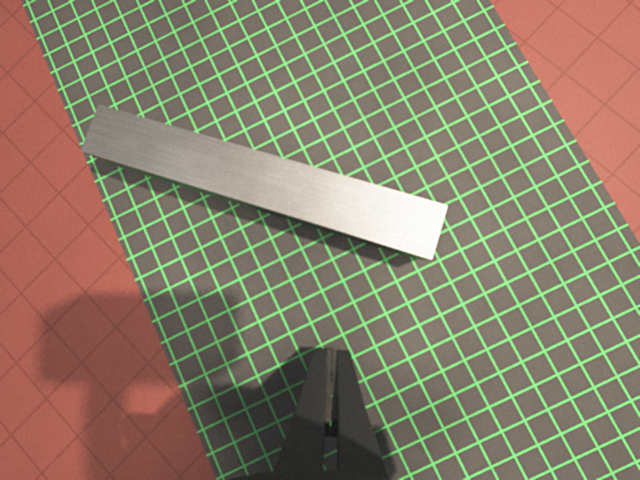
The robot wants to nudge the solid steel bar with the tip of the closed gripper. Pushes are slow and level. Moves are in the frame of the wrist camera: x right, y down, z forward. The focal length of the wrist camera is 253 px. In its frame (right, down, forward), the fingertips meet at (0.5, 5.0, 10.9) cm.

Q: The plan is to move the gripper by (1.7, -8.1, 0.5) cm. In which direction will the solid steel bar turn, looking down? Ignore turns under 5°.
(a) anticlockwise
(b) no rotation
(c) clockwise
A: a
